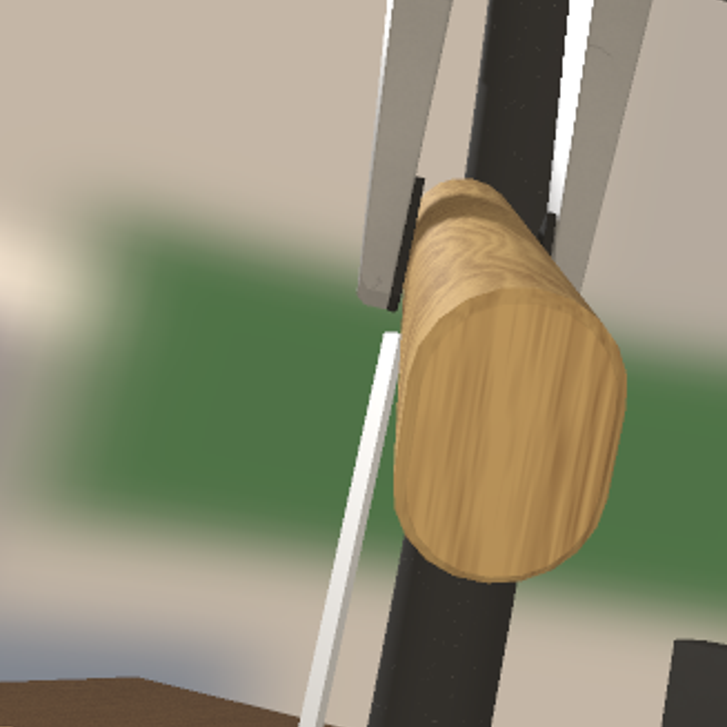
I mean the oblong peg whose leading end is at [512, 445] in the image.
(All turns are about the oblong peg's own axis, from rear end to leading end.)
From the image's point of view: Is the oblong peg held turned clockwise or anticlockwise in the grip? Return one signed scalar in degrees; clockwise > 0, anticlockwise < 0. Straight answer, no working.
-5
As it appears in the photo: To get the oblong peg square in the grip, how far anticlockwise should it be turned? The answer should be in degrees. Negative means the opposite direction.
-5
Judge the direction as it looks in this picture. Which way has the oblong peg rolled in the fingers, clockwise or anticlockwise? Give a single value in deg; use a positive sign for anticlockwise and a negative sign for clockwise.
5
